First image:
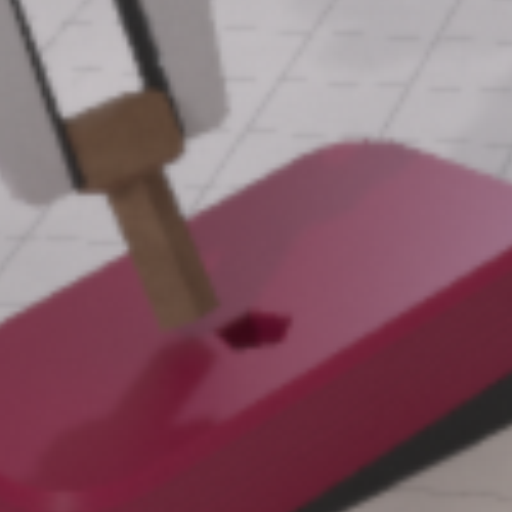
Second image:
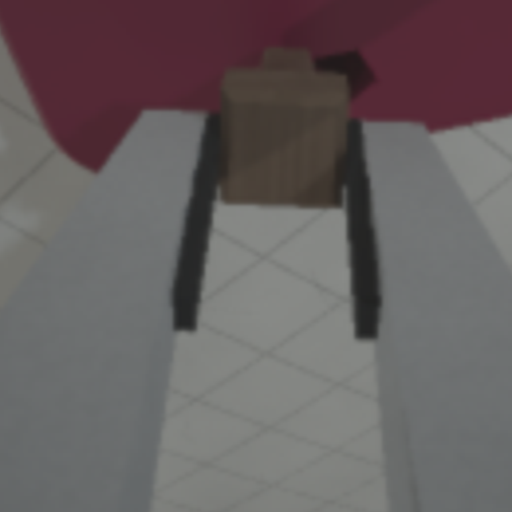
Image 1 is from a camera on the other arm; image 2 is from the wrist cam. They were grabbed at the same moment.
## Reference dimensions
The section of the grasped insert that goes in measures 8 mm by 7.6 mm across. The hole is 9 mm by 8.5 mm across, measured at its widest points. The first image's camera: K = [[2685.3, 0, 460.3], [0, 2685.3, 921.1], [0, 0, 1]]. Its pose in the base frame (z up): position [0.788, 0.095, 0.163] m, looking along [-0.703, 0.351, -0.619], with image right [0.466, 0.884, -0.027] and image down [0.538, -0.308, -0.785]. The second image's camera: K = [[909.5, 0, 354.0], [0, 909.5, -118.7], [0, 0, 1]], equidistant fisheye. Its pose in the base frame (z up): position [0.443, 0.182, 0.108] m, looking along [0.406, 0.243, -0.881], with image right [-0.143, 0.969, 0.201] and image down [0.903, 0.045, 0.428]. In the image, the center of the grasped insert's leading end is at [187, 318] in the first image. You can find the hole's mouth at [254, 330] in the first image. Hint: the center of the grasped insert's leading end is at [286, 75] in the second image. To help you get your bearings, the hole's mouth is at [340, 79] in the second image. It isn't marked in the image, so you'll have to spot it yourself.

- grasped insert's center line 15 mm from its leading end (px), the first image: [138, 198]
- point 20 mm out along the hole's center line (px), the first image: [228, 177]
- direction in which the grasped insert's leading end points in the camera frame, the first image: [0.35, 0.85, 0.39]
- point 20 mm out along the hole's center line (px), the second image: [356, 195]
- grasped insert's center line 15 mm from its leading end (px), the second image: [284, 115]
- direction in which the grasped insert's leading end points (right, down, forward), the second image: [-0.06, -0.07, 1.00]
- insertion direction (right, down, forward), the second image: [-0.10, -0.45, 0.89]
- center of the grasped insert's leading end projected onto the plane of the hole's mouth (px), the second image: [285, 60]
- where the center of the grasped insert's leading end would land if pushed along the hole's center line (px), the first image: [191, 340]

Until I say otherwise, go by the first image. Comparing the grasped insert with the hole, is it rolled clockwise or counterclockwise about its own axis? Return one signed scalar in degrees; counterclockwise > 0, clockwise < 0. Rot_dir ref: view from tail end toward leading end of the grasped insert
-15

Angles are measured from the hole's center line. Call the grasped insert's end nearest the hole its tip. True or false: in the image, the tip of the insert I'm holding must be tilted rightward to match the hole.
False

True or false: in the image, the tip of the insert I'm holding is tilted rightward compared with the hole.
True

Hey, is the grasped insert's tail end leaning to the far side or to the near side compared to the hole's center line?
far side

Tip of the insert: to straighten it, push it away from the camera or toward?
Away
